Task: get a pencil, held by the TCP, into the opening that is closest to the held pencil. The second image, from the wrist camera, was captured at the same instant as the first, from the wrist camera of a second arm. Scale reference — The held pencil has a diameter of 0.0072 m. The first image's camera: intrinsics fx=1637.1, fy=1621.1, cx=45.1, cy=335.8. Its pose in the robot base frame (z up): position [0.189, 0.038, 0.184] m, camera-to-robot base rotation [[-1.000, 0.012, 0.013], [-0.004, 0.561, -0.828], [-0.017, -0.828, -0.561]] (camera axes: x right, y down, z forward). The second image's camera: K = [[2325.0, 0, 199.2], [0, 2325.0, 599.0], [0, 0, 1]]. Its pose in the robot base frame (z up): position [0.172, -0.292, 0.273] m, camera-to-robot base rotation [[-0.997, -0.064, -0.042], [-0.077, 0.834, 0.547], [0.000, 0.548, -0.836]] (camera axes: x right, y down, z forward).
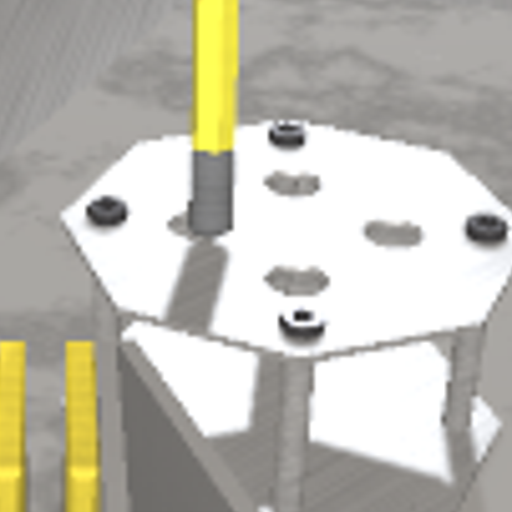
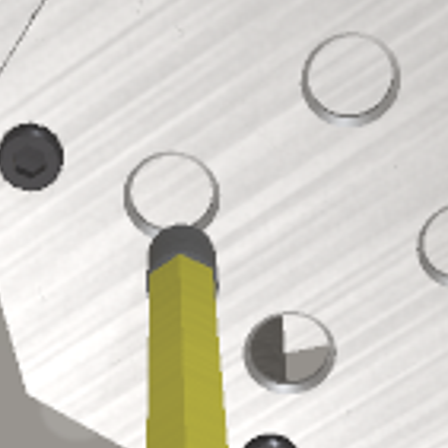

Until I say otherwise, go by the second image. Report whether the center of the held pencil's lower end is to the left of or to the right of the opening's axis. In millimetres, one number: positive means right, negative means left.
1
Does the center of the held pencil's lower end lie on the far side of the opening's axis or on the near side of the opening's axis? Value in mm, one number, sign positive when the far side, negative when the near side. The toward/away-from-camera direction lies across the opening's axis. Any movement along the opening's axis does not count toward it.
6
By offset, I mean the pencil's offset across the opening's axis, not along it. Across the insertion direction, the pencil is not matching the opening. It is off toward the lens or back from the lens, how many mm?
Back from the lens, 6 mm.
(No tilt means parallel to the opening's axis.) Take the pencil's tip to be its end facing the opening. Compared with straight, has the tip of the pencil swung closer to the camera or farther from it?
farther
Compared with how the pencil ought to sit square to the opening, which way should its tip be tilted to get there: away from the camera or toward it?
Toward it
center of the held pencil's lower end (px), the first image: [210, 232]
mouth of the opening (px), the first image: [198, 225]
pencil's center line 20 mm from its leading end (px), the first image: [213, 112]
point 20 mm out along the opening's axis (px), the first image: [203, 116]
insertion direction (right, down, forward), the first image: [0.02, 0.83, 0.56]
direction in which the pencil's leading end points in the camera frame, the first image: [0.02, 0.93, 0.38]
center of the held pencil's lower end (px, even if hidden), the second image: [181, 255]
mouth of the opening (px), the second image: [171, 197]
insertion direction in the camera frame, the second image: [0.00, -0.55, 0.84]
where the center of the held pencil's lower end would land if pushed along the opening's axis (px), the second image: [181, 248]
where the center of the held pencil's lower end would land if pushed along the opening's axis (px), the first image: [210, 243]
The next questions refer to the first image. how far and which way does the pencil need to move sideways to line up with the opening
2 mm left
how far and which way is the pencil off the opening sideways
2 mm right
